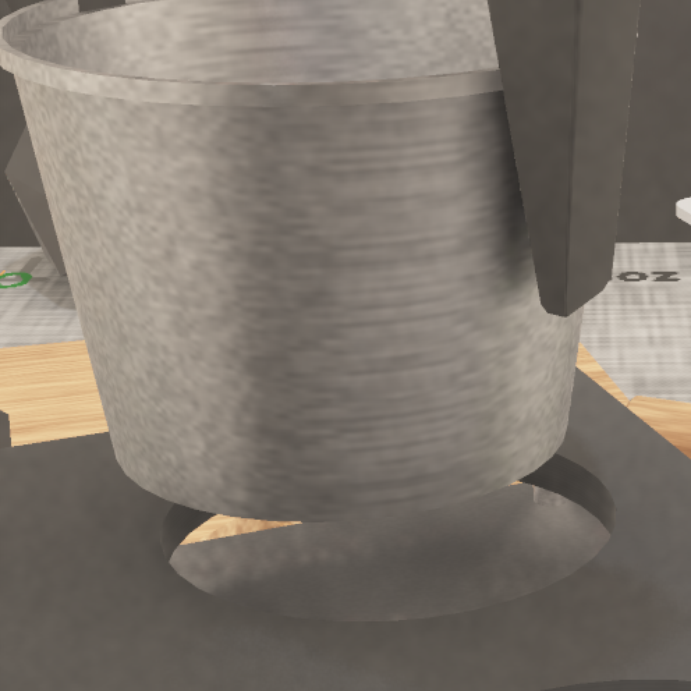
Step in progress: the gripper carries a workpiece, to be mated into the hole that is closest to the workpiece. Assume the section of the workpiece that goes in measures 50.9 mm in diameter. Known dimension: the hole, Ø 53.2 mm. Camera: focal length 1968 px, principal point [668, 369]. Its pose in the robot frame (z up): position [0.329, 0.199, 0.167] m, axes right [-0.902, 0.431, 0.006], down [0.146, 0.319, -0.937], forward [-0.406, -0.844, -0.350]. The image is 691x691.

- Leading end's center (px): [344, 428]
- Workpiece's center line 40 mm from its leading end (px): [325, 83]
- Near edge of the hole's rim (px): [399, 620]
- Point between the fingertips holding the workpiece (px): [338, 245]
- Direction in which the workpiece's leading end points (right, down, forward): [-0.01, 0.94, 0.35]
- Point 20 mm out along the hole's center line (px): [384, 357]
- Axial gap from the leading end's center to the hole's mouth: 12 mm
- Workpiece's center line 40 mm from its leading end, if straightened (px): [325, 83]
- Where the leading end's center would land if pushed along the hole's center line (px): [350, 526]

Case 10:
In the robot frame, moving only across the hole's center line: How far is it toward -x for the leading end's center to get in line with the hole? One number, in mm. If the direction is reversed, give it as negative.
+5

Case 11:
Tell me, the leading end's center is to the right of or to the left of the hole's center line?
Left

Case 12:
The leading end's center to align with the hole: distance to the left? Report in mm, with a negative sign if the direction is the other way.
-5

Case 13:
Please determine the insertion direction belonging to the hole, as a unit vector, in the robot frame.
[0.00, 0.00, -1.00]

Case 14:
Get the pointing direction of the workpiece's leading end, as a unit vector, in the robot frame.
[0.00, 0.00, -1.00]

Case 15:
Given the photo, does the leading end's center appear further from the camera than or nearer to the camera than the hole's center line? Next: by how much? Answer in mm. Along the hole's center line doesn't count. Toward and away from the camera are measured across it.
Nearer, 2 mm

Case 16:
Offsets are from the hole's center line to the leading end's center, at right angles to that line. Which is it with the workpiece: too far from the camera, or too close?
Too close to the camera, 2 mm.
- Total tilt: 0 degrees
